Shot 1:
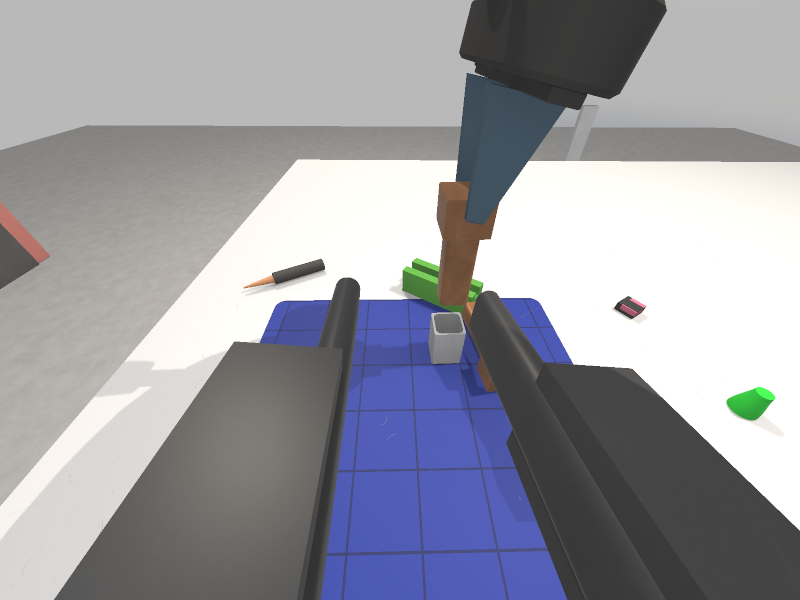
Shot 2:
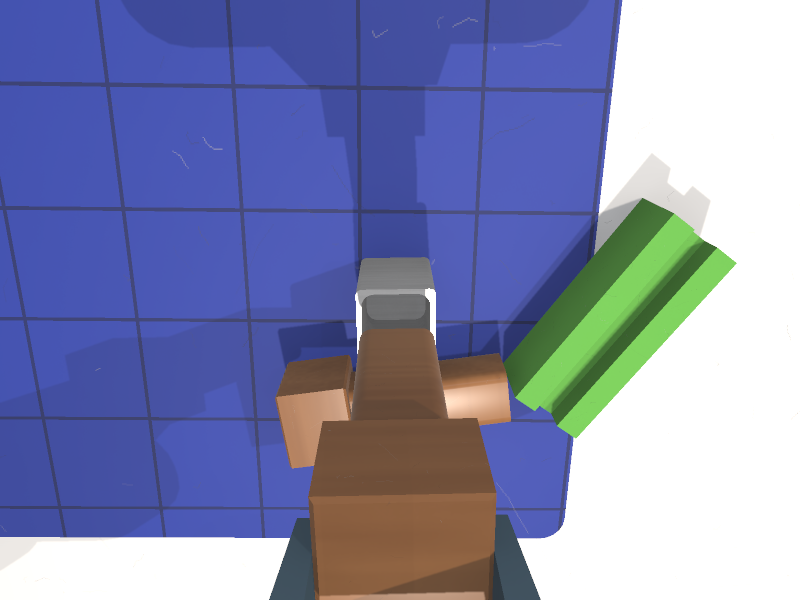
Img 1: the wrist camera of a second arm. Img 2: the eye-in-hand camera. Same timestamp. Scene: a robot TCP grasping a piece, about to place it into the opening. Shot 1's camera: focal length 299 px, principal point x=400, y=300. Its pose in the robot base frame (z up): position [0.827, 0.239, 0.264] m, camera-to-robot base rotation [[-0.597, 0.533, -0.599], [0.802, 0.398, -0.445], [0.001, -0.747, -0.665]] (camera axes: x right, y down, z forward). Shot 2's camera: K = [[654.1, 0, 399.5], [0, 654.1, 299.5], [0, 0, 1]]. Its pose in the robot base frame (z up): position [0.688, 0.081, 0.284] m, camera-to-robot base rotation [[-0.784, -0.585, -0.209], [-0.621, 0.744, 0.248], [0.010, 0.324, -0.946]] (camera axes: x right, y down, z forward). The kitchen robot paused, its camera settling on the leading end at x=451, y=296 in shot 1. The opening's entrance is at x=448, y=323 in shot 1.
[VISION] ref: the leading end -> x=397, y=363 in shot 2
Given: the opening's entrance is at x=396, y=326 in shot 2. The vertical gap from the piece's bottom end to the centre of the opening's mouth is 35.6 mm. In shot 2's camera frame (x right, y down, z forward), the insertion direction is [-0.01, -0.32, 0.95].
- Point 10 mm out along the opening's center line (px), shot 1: x=449, y=316
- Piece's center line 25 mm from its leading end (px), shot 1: x=455, y=274
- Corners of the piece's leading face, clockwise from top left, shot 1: x=436, y=288, x=462, y=287, x=468, y=305, x=440, y=305
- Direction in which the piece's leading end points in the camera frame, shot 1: [0.00, 0.75, 0.66]
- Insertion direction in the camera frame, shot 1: [0.00, 0.75, 0.67]
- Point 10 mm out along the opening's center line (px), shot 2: x=396, y=336
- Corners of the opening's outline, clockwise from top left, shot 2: x=360, y=294, x=430, y=293, x=430, y=357, x=363, y=358
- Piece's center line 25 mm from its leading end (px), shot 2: x=398, y=397
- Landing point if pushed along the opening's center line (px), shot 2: x=396, y=325
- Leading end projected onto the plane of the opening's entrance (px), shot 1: x=447, y=323
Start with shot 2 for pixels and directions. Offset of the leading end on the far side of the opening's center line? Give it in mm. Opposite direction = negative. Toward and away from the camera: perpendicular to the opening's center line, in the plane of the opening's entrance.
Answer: -1
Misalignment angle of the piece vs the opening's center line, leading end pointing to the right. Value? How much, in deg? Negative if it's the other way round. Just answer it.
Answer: 0
